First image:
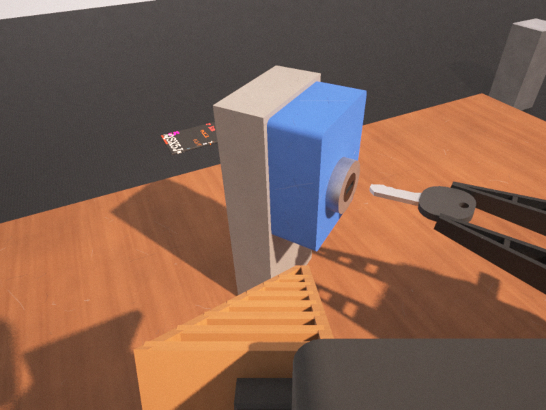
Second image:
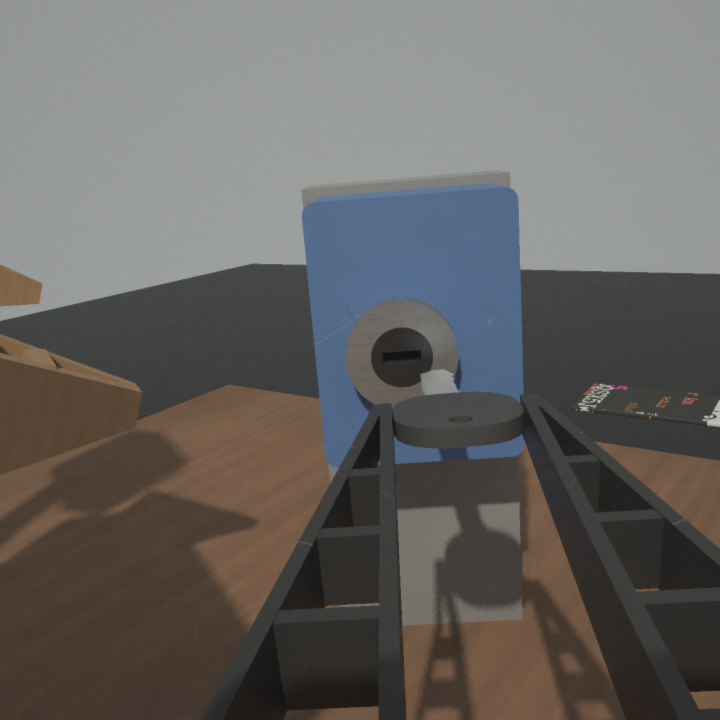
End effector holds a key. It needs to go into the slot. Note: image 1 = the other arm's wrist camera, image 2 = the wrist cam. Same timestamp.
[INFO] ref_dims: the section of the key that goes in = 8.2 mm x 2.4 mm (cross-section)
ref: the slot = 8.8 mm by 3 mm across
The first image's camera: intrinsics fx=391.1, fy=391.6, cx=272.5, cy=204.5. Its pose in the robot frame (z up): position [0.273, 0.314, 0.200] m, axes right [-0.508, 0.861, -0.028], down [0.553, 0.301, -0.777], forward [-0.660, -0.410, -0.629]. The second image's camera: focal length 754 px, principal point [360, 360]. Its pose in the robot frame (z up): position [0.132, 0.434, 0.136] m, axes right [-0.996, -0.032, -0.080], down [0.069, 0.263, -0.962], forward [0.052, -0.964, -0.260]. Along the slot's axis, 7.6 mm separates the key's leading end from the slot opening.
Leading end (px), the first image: [370, 187]
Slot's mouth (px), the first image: [349, 187]
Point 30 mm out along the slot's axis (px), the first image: [415, 207]
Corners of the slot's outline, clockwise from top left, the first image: [353, 180], [352, 185], [345, 195], [346, 189]
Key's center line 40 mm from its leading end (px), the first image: [461, 208]
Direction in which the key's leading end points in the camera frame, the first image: [-0.87, -0.24, 0.43]
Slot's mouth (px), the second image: [401, 357]
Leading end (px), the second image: [438, 375]
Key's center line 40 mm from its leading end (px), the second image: [461, 428]
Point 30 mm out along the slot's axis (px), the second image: [405, 398]
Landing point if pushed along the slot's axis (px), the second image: [436, 365]
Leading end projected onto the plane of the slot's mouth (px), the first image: [355, 183]

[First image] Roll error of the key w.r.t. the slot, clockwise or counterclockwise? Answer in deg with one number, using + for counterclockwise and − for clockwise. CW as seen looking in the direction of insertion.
0

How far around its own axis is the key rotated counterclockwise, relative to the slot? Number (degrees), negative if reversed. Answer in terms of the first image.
0

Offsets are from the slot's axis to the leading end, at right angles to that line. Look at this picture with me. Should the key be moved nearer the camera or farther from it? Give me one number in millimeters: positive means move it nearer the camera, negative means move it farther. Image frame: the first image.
+7.6 mm

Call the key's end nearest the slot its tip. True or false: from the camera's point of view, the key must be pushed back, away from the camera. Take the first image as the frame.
False

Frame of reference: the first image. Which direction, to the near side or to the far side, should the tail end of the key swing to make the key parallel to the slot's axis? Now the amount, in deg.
Far side, 1°

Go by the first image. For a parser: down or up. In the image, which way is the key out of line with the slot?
up

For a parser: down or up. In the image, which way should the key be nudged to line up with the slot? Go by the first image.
down

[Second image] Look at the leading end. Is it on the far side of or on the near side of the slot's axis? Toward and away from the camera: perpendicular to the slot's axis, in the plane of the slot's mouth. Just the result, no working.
Far side

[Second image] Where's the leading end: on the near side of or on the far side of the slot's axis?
Far side
